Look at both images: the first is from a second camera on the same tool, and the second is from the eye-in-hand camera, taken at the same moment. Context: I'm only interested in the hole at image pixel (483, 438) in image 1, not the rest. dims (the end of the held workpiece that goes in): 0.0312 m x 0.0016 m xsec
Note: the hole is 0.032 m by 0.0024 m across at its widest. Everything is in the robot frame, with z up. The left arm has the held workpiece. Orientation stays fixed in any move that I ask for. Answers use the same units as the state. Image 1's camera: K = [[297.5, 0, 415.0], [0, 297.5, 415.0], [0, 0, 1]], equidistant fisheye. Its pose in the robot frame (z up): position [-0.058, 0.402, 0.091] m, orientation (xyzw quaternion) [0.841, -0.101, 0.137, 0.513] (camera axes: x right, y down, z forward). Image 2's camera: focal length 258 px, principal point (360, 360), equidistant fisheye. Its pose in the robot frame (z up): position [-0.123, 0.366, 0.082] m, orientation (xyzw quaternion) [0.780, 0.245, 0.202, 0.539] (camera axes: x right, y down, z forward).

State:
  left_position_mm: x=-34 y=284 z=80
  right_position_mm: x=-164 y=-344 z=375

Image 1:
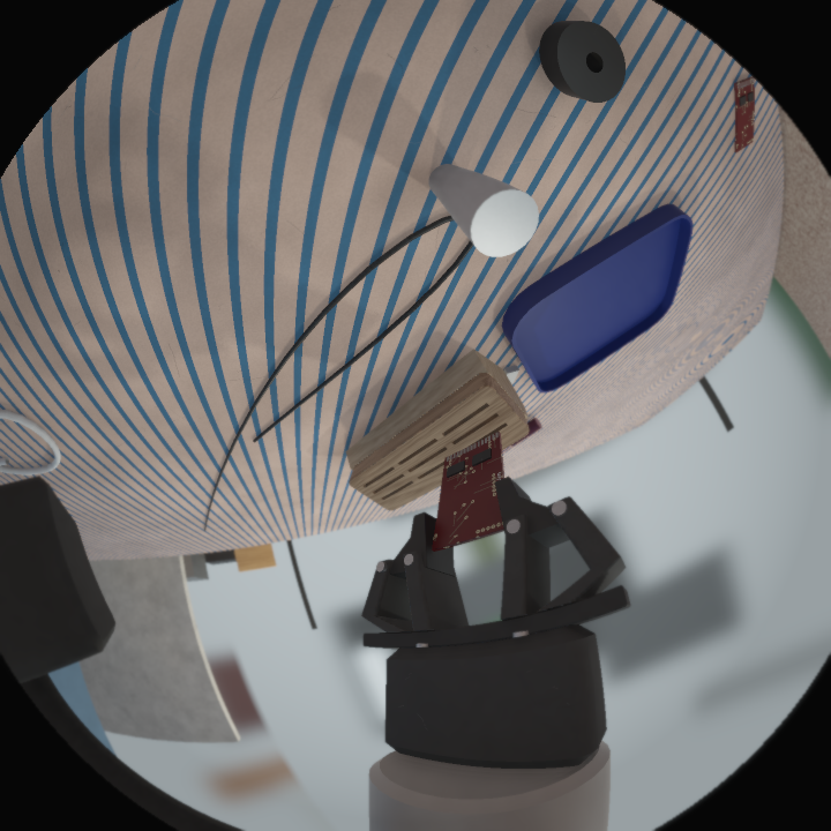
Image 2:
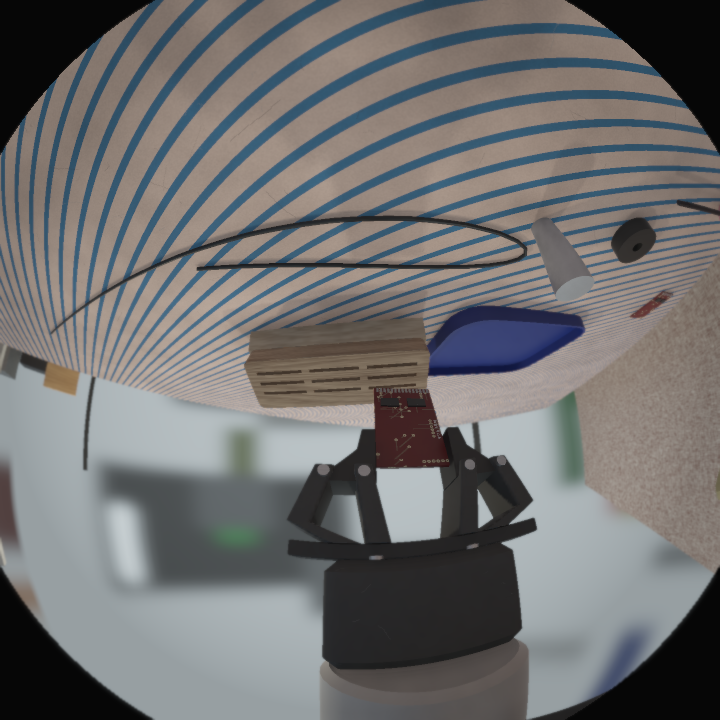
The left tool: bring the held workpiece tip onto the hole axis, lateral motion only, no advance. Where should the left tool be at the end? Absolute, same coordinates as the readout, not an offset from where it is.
x=-28 y=272 z=90
